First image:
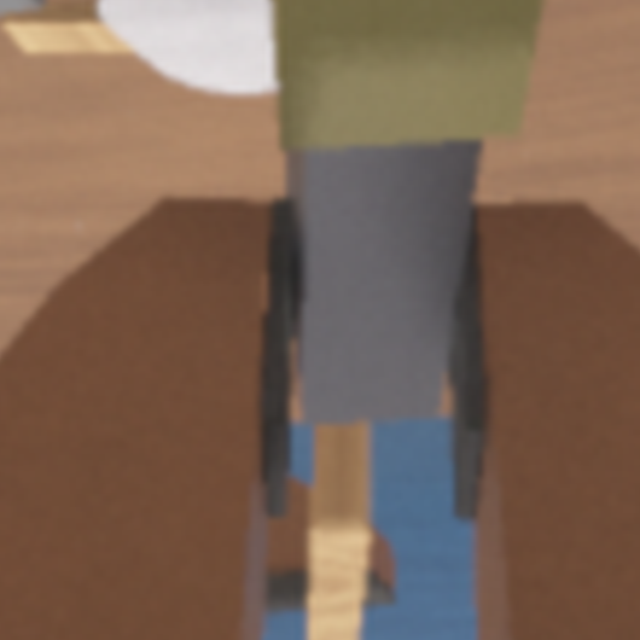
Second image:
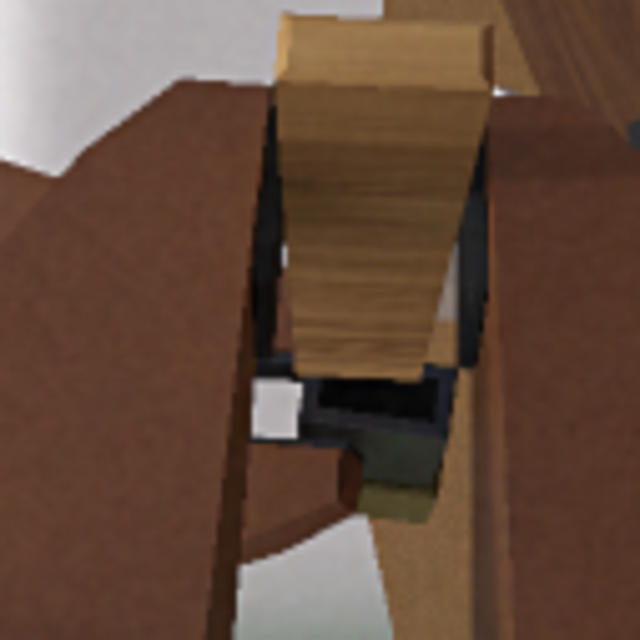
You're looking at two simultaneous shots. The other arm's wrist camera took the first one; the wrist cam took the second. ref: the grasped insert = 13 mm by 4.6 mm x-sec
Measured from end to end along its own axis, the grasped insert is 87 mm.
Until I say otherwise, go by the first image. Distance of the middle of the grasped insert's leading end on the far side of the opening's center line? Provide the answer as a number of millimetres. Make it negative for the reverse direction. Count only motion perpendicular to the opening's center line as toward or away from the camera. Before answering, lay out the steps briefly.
Leading end at [341, 458], opening at [359, 315]
Gap along the axis ≈ 22.4 mm
Pushed straight in, it lands at [348, 347]
Its miss has a component of 32.6 px towards the camera
Scale that way ≈ 11.84 px/mm
Offset = 32.6 / 11.84 = 2.8 mm
Answer: -2.8
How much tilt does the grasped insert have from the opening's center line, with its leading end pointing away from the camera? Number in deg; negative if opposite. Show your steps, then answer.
Leading end at [341, 458]
50 mm back along its center line: [331, 624]
If it were straight, that would be at [331, 624]
The difference has a component of 0.0 px towards the camera
At about 8.55 px/mm, that's 0.0 / 8.55 = 0.0 mm
Its tail end leans asin(0.0 / 50) = 0° that way
Answer: 0
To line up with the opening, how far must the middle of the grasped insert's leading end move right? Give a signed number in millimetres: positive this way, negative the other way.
0.6
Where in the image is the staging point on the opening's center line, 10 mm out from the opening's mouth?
[355, 370]
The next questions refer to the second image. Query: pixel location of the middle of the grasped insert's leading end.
[358, 358]
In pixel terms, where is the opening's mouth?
[378, 393]
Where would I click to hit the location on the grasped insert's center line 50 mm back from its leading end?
[370, 226]
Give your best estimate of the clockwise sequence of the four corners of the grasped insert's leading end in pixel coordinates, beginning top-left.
[305, 342], [413, 347], [413, 374], [303, 369]
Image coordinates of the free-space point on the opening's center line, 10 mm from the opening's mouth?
[381, 376]
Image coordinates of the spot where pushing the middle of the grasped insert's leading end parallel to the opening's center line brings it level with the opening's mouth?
[355, 397]
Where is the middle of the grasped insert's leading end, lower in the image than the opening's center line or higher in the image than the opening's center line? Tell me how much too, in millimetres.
Lower, 0.6 mm
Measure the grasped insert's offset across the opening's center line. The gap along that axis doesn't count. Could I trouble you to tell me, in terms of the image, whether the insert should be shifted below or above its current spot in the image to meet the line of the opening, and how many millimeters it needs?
Above, 0.6 mm
